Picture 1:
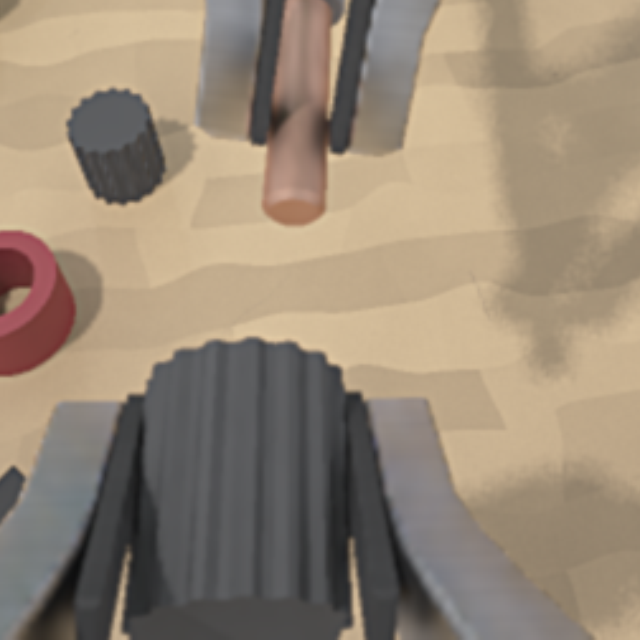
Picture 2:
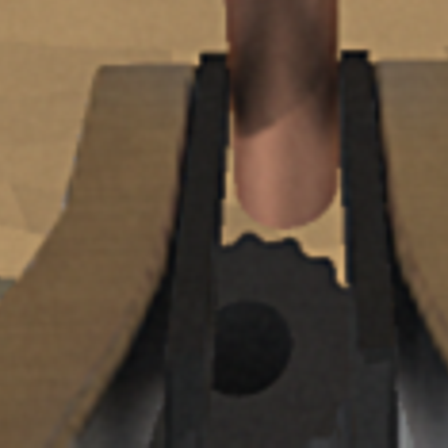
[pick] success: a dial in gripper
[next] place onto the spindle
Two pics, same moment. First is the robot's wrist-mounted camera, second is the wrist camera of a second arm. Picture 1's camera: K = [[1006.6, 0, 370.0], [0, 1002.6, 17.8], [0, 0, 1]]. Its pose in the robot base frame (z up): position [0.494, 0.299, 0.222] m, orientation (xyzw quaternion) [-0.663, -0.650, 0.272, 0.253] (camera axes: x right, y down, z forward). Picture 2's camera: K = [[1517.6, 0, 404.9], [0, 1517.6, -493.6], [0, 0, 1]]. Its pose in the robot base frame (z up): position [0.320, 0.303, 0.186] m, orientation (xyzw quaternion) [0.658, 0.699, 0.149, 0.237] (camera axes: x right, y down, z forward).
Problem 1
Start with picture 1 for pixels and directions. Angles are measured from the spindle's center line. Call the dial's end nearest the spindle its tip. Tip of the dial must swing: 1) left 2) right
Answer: 2
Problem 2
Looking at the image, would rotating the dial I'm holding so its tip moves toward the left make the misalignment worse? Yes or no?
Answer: Yes
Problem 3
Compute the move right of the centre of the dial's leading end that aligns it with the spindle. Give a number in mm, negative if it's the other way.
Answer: 4
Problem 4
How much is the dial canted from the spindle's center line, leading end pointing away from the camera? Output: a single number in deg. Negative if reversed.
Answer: 0
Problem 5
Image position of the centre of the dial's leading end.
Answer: (246, 383)
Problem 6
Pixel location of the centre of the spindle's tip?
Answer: (293, 213)
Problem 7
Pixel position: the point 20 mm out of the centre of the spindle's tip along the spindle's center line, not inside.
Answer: (285, 369)
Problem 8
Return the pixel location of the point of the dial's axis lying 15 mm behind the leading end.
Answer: (241, 532)
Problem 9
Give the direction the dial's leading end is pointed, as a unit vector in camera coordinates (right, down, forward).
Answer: [-0.06, -0.71, 0.70]
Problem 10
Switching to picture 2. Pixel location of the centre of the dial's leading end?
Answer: (243, 347)
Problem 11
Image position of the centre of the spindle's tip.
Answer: (287, 188)
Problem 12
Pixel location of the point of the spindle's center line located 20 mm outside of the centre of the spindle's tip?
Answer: (290, 337)
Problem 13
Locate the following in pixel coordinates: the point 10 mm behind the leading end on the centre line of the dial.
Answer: (252, 412)
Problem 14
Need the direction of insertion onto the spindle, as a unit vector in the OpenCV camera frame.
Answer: [0.02, -0.86, -0.52]
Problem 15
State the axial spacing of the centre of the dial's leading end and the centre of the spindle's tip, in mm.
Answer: 22
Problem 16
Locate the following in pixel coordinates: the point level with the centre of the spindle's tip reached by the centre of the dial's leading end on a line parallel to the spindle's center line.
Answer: (234, 186)
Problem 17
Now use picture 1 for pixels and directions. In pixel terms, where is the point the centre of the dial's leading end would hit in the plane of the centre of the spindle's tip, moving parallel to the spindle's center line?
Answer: (260, 211)
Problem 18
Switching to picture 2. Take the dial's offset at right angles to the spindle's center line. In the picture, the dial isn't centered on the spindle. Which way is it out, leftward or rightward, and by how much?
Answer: Leftward, 4 mm
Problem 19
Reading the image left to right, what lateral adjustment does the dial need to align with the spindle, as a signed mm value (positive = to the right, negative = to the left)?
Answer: +4 mm
